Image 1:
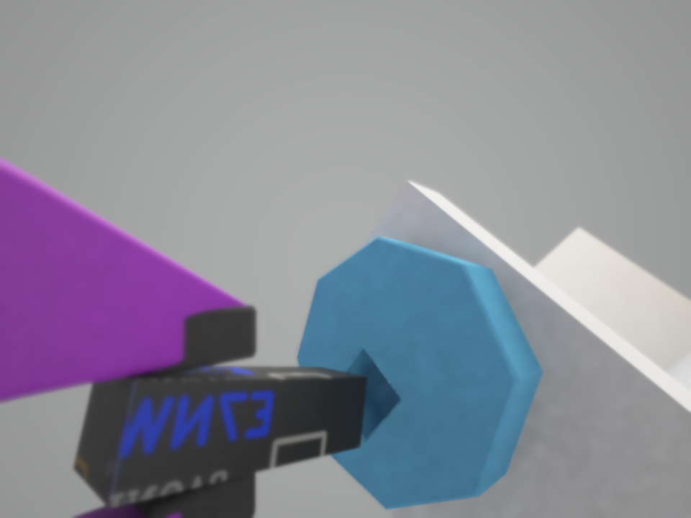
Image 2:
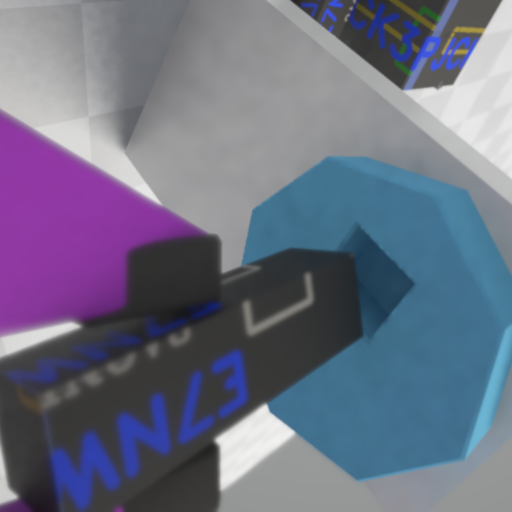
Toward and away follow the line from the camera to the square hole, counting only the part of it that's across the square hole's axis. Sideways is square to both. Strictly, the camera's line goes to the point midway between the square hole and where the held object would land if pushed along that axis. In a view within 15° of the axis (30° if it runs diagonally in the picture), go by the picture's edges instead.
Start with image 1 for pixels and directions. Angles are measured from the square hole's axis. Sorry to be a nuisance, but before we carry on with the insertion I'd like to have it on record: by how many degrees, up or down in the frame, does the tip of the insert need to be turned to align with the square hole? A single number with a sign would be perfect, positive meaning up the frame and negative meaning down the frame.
+6°
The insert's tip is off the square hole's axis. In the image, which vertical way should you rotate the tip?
Up
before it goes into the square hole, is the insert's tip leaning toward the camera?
no
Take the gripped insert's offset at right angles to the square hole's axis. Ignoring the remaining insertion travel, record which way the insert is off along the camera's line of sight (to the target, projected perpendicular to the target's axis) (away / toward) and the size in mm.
Toward, 0.8 mm
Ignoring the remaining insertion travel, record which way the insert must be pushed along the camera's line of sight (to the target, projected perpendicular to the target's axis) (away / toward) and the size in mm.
Away, 0.8 mm
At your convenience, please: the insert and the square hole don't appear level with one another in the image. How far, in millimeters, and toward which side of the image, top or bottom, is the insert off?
Toward the bottom, 0.8 mm
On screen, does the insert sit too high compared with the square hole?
No
